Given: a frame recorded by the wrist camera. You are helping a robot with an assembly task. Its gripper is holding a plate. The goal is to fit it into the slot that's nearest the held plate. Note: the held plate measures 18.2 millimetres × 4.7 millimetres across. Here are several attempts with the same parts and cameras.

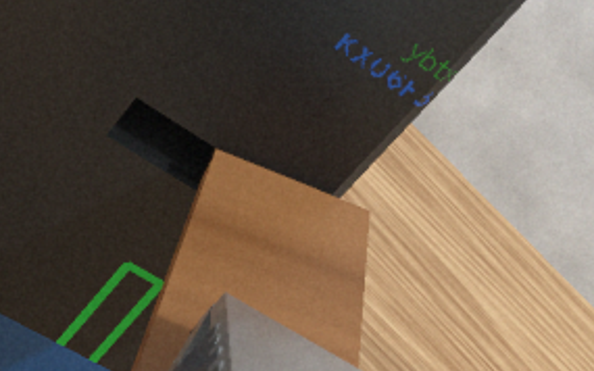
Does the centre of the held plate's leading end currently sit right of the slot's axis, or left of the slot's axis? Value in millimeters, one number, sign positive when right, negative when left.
9.9
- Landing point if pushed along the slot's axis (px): (287, 193)
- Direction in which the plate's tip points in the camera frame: [-0.02, -0.47, 0.88]

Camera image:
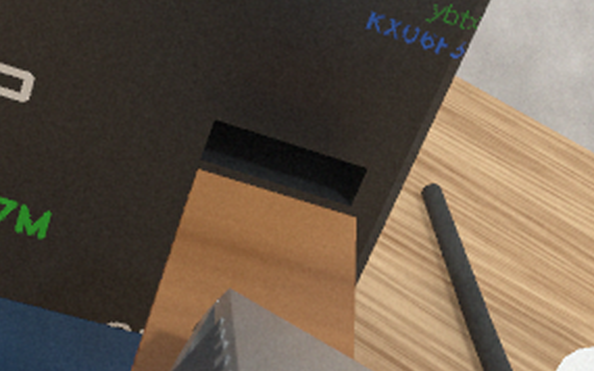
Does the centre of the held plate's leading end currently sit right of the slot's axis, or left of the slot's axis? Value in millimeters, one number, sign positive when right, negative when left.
-0.6
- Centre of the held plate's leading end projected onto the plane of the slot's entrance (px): (280, 162)
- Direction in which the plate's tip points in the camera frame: [-0.07, -0.42, 0.90]

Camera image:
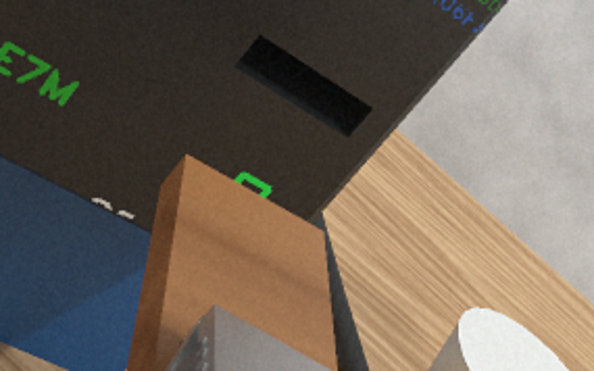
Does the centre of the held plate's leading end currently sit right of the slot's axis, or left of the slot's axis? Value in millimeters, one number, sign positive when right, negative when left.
-7.7
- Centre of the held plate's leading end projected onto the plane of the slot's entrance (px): (248, 98)
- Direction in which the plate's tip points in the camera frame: [-0.17, -0.44, 0.88]
